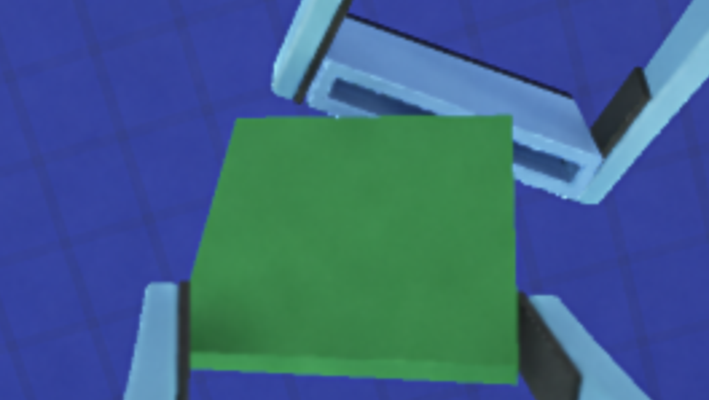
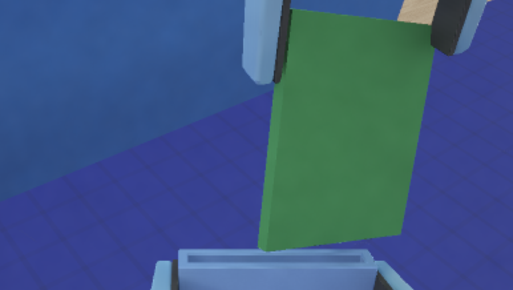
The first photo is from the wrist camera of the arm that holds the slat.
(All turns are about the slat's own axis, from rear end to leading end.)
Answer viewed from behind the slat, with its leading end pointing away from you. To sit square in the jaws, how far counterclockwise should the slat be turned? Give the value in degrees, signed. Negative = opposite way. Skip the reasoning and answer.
-11
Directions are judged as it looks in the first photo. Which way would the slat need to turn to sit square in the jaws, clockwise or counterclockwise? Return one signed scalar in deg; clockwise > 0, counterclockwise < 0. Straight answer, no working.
11
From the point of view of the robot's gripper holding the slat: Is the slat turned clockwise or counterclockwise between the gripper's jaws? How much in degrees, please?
11° counterclockwise
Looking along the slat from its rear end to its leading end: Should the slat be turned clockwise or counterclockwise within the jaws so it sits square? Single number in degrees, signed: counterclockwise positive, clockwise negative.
-11
